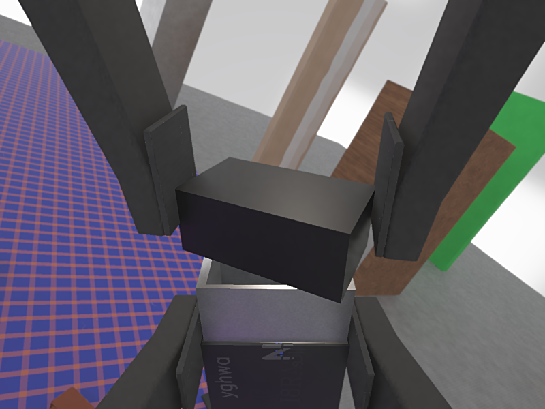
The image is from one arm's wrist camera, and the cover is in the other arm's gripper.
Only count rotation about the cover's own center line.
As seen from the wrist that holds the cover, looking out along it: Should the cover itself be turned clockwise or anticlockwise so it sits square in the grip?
Anticlockwise
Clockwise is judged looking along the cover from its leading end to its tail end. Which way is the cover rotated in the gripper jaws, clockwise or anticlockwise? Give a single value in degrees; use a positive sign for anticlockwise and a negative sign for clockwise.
16.5
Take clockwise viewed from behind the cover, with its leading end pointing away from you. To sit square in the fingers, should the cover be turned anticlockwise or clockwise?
Anticlockwise
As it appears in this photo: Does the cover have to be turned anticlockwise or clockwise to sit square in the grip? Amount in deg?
Anticlockwise, 16.5 deg
